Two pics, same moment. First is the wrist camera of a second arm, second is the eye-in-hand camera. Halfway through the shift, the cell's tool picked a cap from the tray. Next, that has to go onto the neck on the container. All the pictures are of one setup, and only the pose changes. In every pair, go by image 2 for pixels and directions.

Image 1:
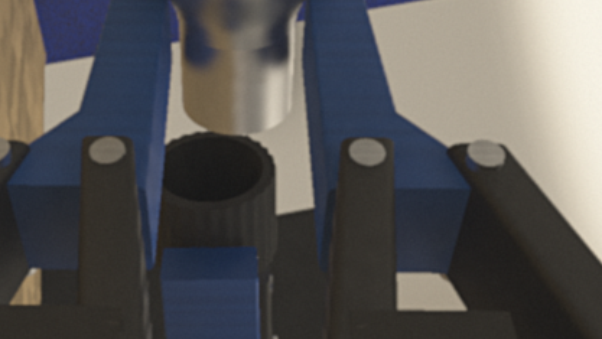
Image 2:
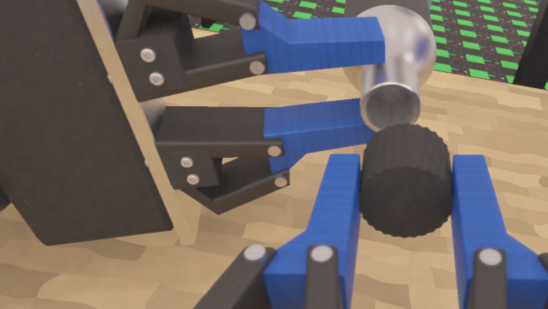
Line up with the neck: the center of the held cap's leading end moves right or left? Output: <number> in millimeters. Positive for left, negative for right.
4.0

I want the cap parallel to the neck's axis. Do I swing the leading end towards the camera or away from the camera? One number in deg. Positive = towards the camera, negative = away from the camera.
2

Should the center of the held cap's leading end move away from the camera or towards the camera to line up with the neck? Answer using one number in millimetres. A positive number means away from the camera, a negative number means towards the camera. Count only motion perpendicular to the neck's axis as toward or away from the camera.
-5.6

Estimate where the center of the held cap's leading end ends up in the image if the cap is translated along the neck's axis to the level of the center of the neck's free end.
[403, 123]

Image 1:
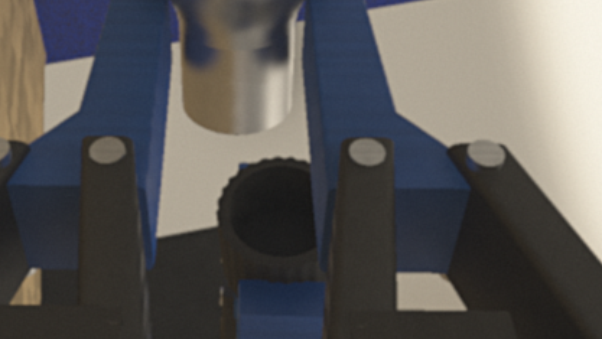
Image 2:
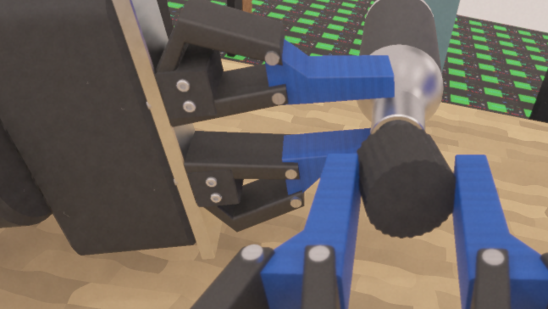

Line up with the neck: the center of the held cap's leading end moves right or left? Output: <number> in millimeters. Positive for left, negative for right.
-0.6

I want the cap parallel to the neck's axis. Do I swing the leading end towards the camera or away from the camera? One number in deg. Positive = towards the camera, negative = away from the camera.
4

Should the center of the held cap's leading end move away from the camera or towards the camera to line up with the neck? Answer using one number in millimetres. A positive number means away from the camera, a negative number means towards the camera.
9.3

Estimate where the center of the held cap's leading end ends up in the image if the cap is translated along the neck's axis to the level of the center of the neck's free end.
[396, 117]

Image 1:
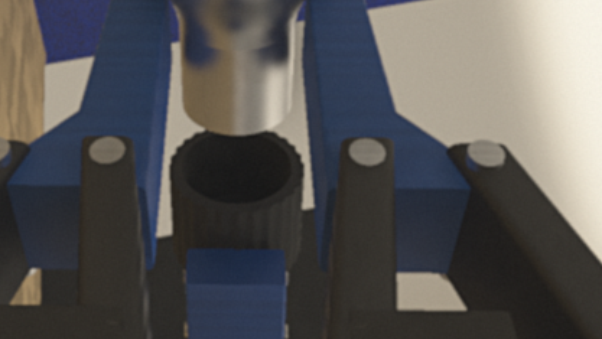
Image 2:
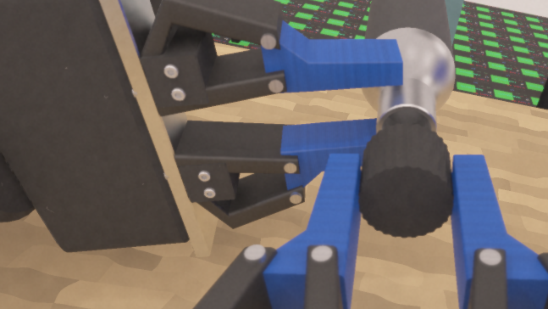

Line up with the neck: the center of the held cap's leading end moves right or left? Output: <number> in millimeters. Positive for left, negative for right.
0.0

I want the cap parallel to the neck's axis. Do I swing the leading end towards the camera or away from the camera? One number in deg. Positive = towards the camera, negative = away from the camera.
0

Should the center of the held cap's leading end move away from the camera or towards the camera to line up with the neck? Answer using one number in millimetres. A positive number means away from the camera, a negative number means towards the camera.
0.0

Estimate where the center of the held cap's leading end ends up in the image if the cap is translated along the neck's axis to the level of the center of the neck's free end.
[406, 131]

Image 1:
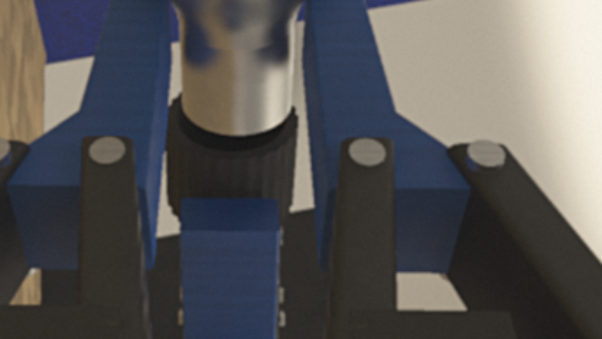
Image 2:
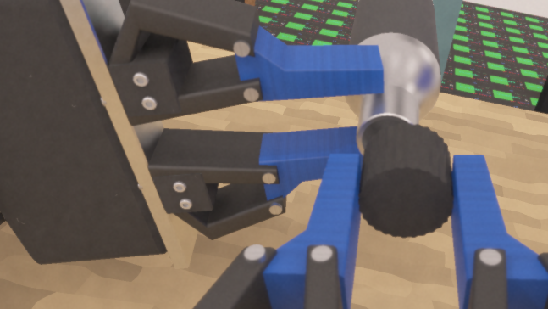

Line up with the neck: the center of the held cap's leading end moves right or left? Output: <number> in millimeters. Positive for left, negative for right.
6.2

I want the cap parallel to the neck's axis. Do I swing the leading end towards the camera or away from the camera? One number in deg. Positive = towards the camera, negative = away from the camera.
-1

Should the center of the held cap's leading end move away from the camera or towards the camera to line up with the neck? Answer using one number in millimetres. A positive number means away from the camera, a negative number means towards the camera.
-0.9

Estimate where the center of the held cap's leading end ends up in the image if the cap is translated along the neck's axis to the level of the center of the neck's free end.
[406, 144]

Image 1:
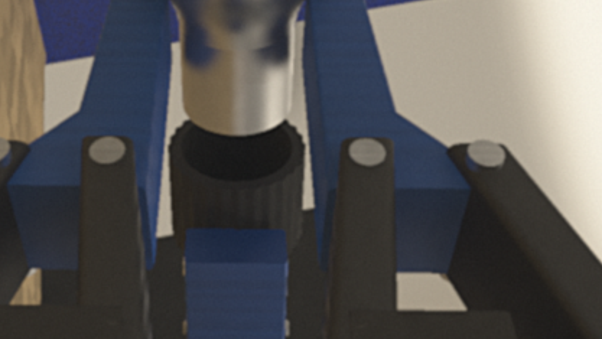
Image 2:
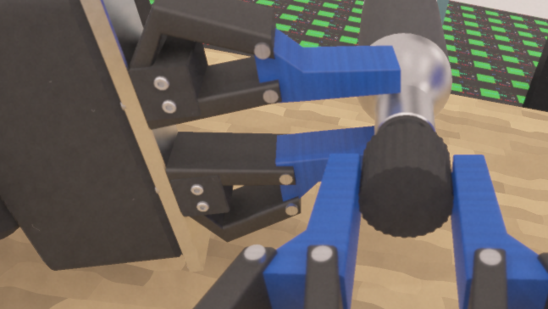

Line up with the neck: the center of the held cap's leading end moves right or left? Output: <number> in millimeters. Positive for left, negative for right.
0.0

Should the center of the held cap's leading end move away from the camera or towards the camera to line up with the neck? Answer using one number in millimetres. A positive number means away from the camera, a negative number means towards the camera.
0.0

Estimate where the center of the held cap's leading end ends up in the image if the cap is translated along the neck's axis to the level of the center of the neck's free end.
[405, 140]
